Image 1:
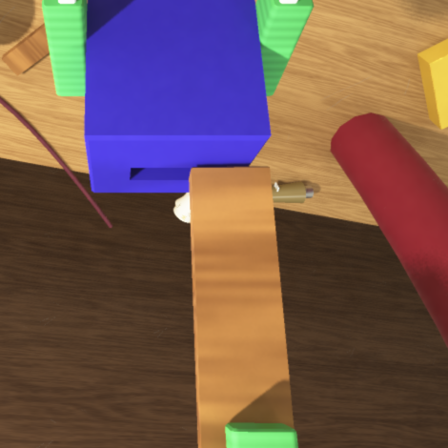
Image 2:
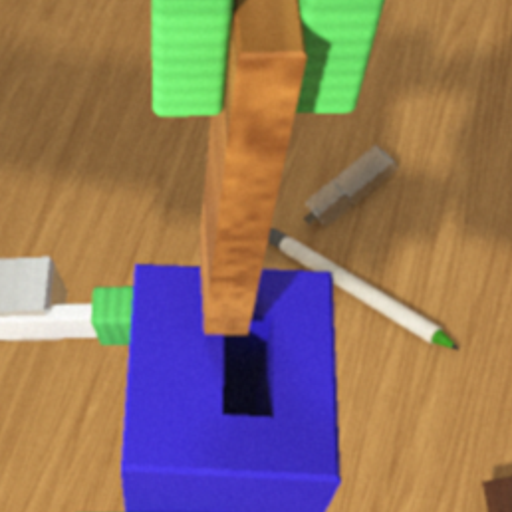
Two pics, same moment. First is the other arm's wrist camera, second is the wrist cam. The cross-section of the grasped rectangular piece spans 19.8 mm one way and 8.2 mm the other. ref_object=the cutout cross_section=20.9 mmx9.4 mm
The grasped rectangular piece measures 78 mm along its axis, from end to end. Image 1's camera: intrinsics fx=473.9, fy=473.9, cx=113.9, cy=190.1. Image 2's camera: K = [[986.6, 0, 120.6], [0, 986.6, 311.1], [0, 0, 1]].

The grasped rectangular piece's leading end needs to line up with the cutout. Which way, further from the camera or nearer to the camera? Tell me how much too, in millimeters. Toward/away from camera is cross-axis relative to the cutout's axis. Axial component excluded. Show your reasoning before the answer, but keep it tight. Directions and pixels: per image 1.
Image 1: tip at (227, 171), cutout at (168, 174)
Image 2: tip at (222, 289), cutout at (248, 364)
Let g be the gap along the axis, d the offset away from image 1's camera, and s the offset to the right in image 1
s ≈ 15.8 mm
In image 1 it looks 0.0 mm out along the axis: 0.93 g + 0.36 d - 0.02 s = 0.0
In image 2 it looks -7.5 mm across the axis (right is positive): 0.94 d - 0.34 s = -7.5
Solving: g = 1.2 mm, d = -2.3 mm
Answer: Further, 2.3 mm
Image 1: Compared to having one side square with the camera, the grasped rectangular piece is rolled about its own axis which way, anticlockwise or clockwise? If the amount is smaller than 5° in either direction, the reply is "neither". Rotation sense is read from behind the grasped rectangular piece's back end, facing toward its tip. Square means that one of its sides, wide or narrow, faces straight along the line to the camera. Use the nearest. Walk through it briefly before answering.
Across its tip, its midline runs from (191, 171) to (264, 171)
Square to the camera, that would run from (191, 174) to (264, 169)
So it's rolled about 10° clockwise
Answer: Clockwise
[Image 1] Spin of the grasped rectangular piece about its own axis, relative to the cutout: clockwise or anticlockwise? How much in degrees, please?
Anticlockwise, 4°
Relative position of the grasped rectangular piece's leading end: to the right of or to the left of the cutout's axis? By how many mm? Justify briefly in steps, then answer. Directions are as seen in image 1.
Tip at (227, 171), cutout at (168, 174)
Gap along the axis ≈ 1.2 mm
Pushed straight in, it lands at (227, 167)
Its miss has a component of 59.5 px to the right
Scale that way ≈ 3.76 px/mm
Offset = 59.5 / 3.76 = 15.8 mm
Answer: Right, 15.8 mm
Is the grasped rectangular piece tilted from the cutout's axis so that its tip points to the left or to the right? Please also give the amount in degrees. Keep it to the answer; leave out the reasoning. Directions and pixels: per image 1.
Right, 1°
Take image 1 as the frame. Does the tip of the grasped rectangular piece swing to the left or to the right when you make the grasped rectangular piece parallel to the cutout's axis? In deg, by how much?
Left, 1°
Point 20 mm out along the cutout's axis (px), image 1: (171, 245)
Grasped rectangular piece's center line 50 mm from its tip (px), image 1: (240, 374)
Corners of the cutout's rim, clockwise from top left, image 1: (130, 167), (209, 167), (203, 180), (129, 180)
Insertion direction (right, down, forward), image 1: [0.00, -0.94, 0.33]
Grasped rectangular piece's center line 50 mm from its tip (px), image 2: (245, 130)
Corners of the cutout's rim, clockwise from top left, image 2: (224, 313), (273, 315), (273, 417), (222, 414)
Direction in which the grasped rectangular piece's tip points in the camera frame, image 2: [0.02, 0.45, 0.89]
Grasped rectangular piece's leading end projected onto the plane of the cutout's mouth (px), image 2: (222, 292)
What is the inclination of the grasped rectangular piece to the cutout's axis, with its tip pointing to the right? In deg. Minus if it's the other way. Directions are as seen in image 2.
-1
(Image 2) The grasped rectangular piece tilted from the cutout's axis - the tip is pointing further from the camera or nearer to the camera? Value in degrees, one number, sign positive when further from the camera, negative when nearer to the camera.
1
